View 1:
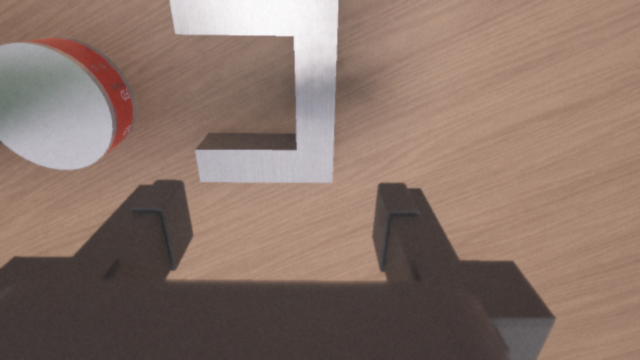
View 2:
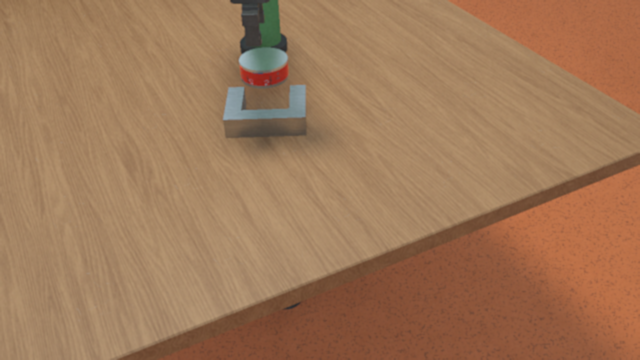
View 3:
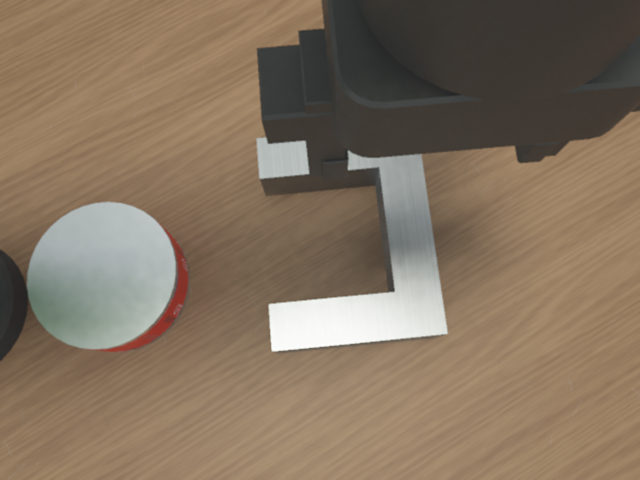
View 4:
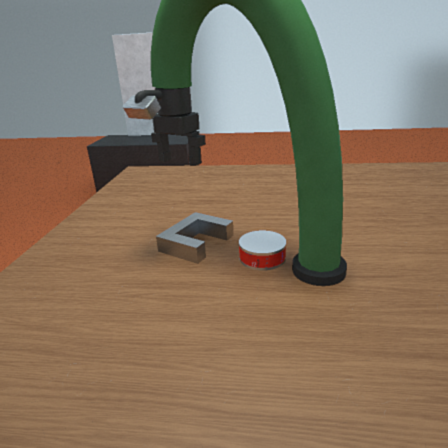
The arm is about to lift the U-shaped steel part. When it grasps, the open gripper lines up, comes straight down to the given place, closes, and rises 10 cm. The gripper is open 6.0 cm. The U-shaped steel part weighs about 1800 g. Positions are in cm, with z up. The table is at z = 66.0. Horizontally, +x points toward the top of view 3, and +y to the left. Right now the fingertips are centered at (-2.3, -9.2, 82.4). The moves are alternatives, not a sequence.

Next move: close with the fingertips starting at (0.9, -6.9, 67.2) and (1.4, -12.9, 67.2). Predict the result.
A finger hits the U-shaped steel part on the way in.

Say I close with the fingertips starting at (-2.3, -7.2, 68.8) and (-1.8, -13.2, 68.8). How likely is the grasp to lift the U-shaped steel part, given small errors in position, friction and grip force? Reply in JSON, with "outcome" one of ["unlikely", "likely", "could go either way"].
{"outcome": "could go either way"}

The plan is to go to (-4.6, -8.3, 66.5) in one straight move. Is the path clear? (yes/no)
no

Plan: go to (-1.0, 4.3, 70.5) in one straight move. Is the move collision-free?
Yes.
